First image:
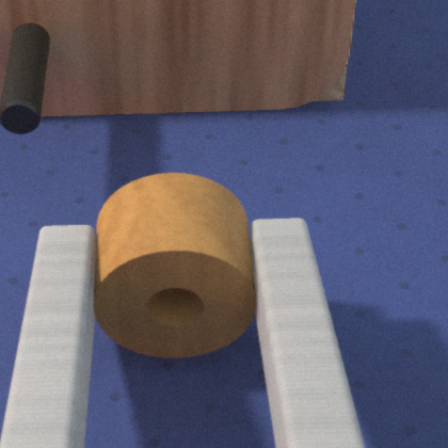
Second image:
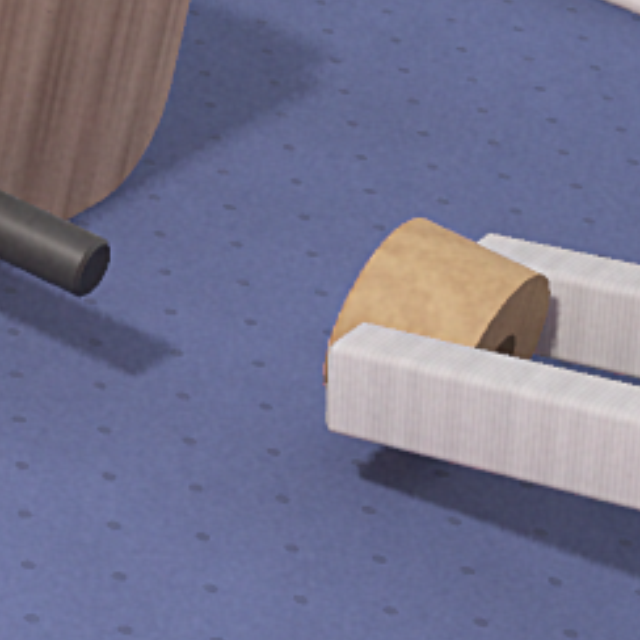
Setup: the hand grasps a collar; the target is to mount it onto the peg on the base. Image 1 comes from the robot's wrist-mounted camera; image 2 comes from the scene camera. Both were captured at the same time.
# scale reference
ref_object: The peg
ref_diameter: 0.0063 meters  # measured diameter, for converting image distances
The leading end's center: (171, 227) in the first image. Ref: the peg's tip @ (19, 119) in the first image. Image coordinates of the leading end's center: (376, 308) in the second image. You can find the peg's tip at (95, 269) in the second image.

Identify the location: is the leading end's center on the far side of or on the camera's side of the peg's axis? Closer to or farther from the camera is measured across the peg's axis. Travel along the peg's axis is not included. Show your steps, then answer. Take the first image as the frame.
The first image: leading end at (171, 227), peg at (19, 119)
The second image: leading end at (376, 308), peg at (95, 269)
Let g be the gap along the axis, d the offset away from the first image's camera, and s the offset to the right in the first image
s ≈ 22.4 mm
In the first image it looks 11.1 mm out along the axis: 0.61 g + 0.79 d - 0.1 s = 11.1
In the second image it looks 27.5 mm out along the axis: 0.92 g + 0.17 d + 0.37 s = 27.5
Solving: g = 20.7 mm, d = 0.9 mm
=> Far side
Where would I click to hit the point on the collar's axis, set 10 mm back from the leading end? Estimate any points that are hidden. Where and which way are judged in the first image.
(173, 283)
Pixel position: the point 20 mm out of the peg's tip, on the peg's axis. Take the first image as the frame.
(5, 209)
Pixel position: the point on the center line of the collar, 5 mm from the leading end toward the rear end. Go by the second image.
(418, 328)
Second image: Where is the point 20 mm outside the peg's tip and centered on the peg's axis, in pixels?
(266, 350)
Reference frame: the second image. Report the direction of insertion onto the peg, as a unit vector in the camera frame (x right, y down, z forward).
[-0.79, -0.45, 0.43]
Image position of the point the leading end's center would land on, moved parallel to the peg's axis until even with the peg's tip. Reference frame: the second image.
(203, 228)
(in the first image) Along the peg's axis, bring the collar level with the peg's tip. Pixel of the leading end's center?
(168, 132)
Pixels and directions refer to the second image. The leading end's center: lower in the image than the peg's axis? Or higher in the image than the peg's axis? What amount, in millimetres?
8.3 mm higher
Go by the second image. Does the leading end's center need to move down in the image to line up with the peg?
Yes
